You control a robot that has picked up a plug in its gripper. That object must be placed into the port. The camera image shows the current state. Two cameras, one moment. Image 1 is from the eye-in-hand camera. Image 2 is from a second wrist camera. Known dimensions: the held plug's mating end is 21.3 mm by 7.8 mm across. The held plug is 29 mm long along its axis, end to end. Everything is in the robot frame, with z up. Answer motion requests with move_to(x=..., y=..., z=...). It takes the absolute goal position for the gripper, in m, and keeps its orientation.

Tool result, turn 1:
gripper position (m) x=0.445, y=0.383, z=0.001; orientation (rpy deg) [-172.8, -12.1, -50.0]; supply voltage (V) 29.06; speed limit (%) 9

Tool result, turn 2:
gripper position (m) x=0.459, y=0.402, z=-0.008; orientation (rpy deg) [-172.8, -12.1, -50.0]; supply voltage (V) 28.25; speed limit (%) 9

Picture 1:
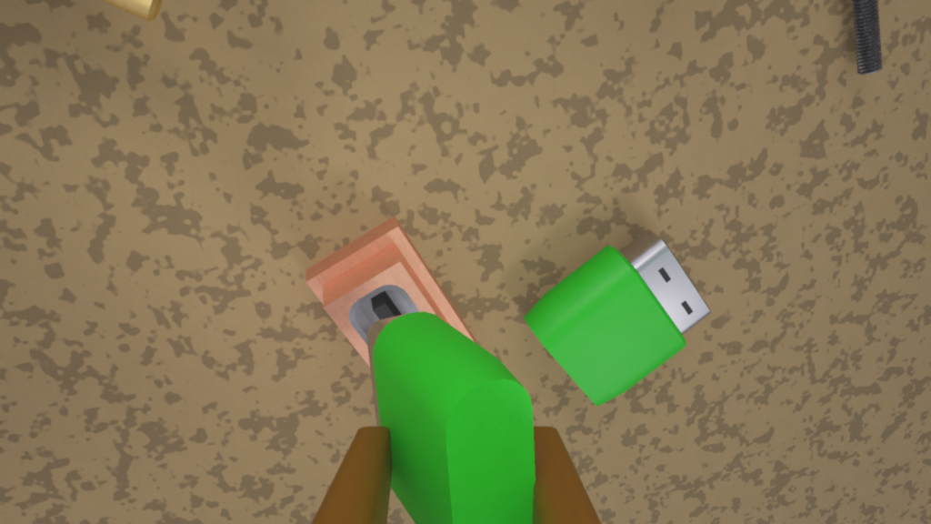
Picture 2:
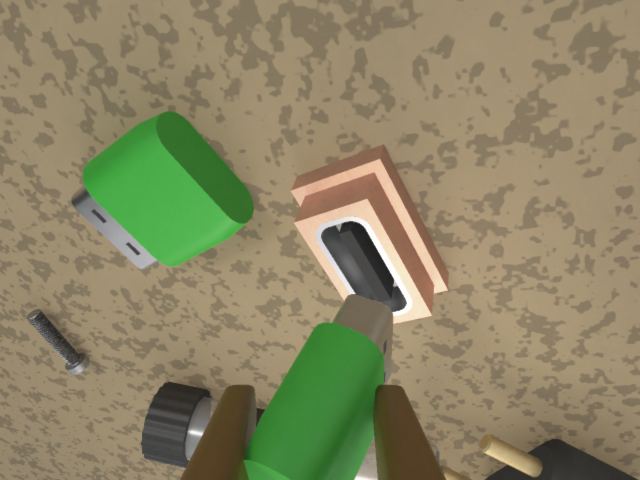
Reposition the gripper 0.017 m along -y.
move_to(x=0.459, y=0.385, z=-0.008)

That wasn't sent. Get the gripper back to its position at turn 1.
move_to(x=0.445, y=0.383, z=0.001)
